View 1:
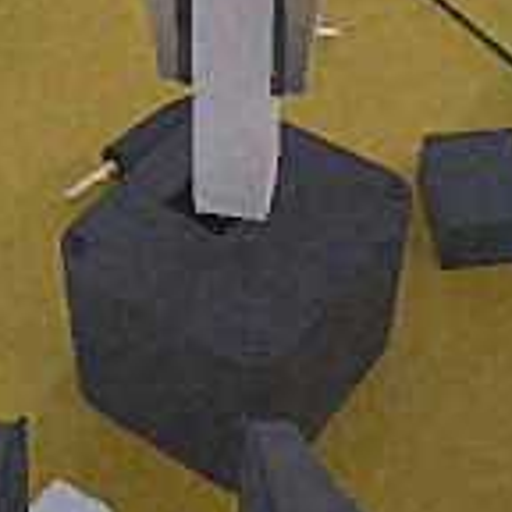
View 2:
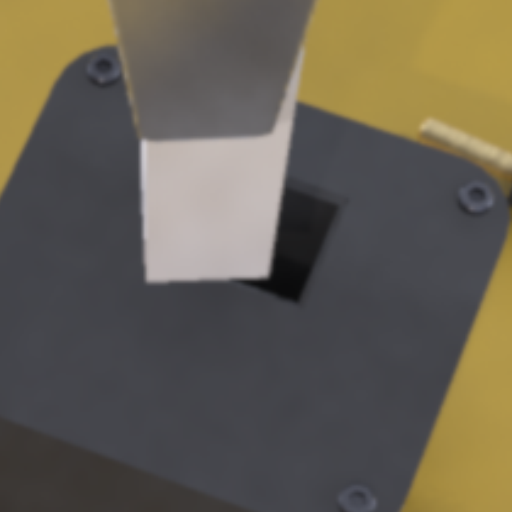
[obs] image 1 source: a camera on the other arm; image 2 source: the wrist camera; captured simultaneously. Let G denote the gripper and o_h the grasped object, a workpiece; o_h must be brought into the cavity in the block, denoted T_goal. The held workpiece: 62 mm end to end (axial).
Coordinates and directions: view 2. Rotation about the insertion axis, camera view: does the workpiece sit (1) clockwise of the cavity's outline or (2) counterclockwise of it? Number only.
2

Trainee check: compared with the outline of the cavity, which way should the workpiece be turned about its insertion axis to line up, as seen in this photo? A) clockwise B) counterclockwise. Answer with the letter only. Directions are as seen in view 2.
A

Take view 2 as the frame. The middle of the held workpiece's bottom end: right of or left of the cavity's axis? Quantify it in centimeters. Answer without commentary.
left, 0.7 cm

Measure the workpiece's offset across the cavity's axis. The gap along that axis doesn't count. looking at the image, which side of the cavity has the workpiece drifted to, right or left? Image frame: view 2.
left

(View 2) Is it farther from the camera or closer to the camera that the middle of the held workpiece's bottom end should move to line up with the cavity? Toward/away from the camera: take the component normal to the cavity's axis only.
farther

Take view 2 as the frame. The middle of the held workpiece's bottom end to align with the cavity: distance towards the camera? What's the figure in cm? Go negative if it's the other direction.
-0.8
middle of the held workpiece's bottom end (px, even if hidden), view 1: (236, 193)
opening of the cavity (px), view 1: (213, 196)
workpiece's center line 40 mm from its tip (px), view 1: (239, 38)
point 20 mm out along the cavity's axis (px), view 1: (213, 128)
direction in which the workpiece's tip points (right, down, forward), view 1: [0.03, 0.82, 0.57]
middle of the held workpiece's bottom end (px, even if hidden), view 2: (203, 229)
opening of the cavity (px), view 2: (264, 230)
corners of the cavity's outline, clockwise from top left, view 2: (230, 162), (340, 201), (299, 300), (186, 260)
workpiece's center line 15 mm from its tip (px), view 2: (209, 150)
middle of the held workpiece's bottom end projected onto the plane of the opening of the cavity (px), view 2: (200, 278)
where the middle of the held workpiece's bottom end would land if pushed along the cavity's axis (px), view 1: (236, 229)

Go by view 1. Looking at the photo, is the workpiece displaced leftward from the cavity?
No

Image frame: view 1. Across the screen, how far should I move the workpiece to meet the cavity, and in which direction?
5 mm to the left
